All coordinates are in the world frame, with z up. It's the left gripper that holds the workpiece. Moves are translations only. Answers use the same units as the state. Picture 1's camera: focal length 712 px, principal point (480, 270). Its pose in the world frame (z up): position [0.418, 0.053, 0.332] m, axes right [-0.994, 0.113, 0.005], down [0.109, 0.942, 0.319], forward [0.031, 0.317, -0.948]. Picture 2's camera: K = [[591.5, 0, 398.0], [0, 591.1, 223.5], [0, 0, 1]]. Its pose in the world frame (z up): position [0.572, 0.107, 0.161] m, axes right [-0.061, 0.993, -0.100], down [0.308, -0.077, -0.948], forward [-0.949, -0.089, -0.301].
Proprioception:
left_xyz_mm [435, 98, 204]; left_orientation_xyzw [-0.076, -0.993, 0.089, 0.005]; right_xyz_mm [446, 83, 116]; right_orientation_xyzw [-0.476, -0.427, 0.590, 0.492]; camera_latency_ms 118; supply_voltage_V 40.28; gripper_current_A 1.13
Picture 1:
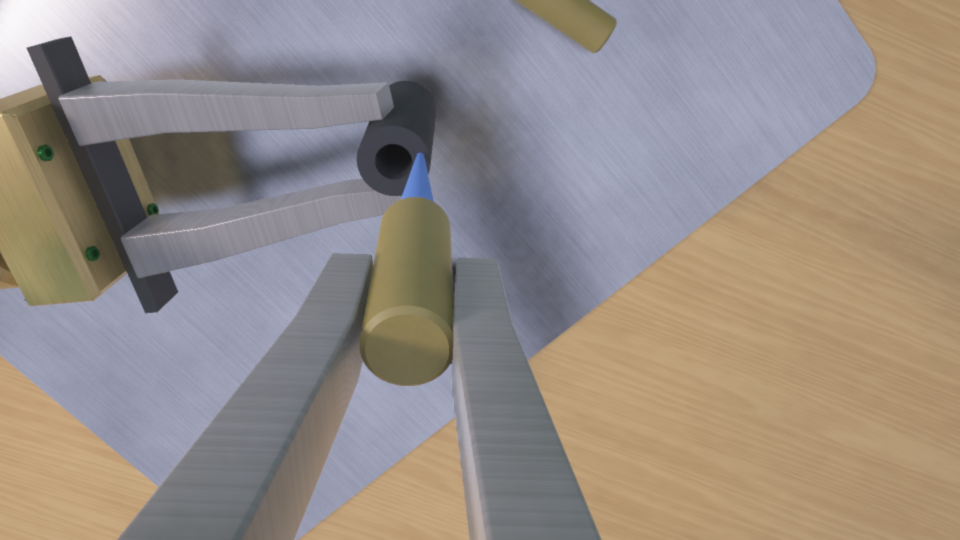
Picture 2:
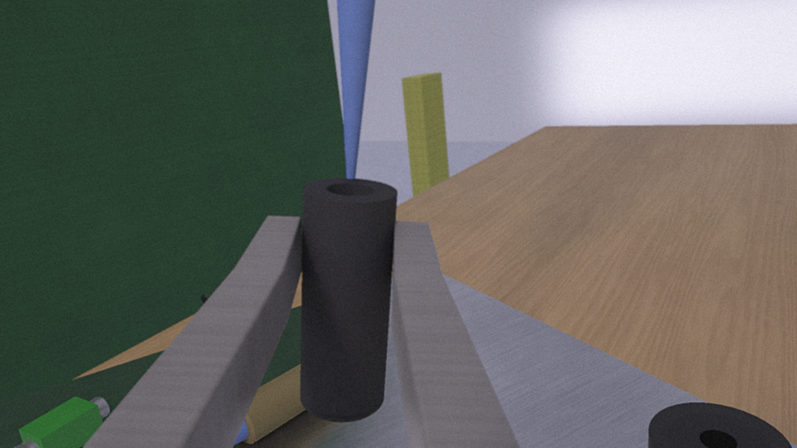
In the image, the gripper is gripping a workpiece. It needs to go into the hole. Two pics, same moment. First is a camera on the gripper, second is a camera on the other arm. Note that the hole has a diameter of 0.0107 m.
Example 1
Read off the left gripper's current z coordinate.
204 mm
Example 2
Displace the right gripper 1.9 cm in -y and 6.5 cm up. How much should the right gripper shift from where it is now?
[0, -19, 65]
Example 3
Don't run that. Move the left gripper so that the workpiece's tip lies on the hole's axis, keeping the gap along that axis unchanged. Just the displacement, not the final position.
[8, 1, 0]
